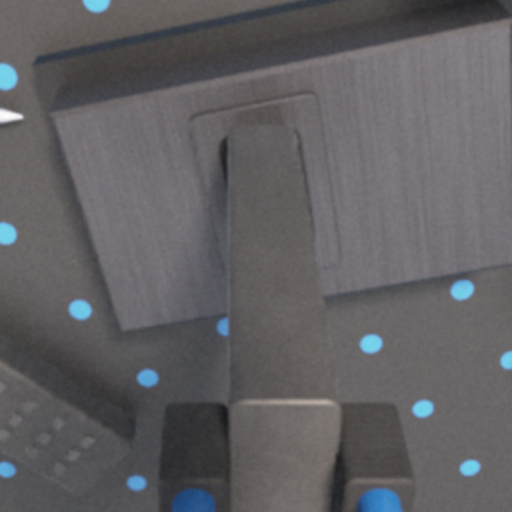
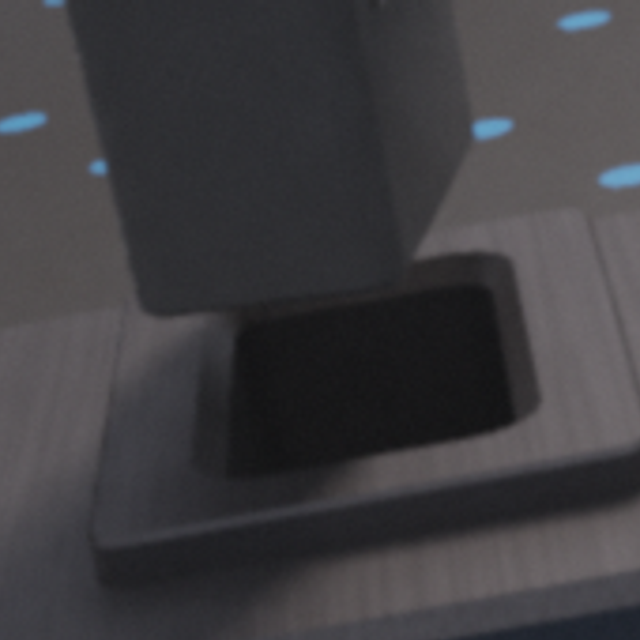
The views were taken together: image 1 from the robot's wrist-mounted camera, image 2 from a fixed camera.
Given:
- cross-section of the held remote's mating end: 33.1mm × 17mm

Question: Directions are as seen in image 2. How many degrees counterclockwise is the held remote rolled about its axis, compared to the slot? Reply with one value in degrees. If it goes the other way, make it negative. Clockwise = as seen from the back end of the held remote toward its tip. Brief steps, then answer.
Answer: Across its tip, its midline runs from (198, 237) to (438, 207)
Matched to the slot, that would run from (195, 245) to (439, 200)
So it's rolled about 11° clockwise
Final answer: -11
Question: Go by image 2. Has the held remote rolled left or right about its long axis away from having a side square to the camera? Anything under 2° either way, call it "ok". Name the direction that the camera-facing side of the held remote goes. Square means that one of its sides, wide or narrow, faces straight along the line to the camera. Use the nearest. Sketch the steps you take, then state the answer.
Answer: Across its tip, its midline runs from (198, 237) to (438, 207)
Square to the camera, that would run from (195, 247) to (439, 198)
So it's rolled about 14° left
Final answer: left
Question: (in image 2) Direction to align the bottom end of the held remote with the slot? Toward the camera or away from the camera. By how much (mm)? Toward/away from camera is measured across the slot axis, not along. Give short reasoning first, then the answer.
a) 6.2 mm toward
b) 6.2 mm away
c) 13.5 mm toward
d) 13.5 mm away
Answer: Image 2: tip at (317, 222), slot at (361, 356)
Image 1: tip at (260, 186), slot at (269, 195)
Let g be the gap along the axis, d the offset away from image 2's camera, and s the offset to the right in image 2
s ≈ -1.1 mm
In image 2 it looks 8.8 mm out along the axis: 0.95 g + 0.31 d = 8.8
In image 1 it looks -2.5 mm out along the axis: 0.41 g - 0.9 d - 0.13 s = -2.5
Solving: g = 7.2 mm, d = 6.2 mm
Final answer: a
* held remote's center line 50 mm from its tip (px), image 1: (267, 282)
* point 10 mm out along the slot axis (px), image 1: (270, 211)
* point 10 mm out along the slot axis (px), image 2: (330, 203)
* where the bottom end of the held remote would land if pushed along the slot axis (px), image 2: (339, 330)
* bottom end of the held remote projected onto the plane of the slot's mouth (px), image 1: (259, 175)
